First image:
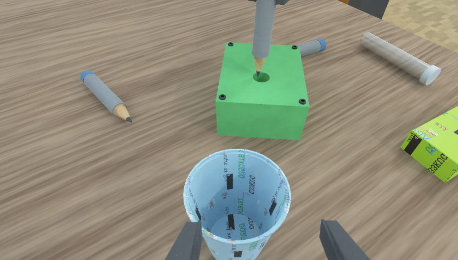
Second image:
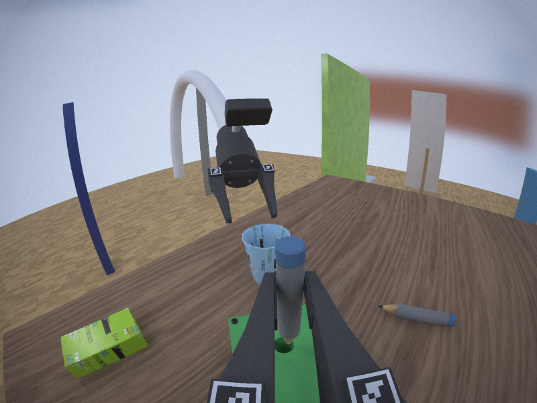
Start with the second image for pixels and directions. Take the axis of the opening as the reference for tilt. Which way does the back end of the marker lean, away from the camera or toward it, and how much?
Toward the camera, 3 degrees.

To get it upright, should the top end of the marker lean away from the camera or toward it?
away

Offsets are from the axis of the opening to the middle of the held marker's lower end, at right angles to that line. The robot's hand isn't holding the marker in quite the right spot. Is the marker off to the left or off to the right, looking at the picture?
It's off to the right.

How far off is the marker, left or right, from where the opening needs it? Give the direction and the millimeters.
3.8 mm right

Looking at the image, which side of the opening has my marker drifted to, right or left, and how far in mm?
Right, 3.8 mm
